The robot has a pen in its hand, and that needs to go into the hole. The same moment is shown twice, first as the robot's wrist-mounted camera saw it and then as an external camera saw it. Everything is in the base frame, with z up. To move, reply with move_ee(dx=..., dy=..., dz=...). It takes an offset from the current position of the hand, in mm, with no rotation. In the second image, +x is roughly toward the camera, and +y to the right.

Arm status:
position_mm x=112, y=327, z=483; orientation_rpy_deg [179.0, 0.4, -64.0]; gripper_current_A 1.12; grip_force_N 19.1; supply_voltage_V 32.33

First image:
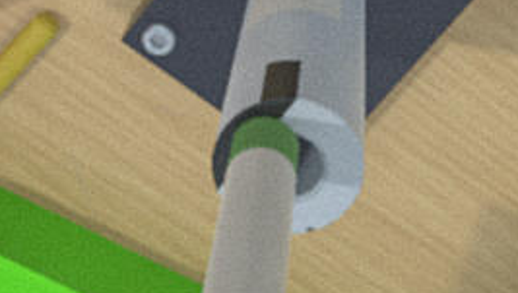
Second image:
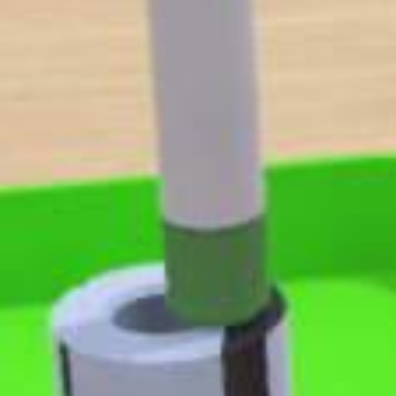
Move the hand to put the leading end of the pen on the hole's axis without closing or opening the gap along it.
move_ee(dx=-2, dy=-4, dz=0)

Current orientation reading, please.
[179.0, 0.4, -64.0]

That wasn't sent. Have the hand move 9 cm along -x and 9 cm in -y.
move_ee(dx=-90, dy=-90, dz=0)
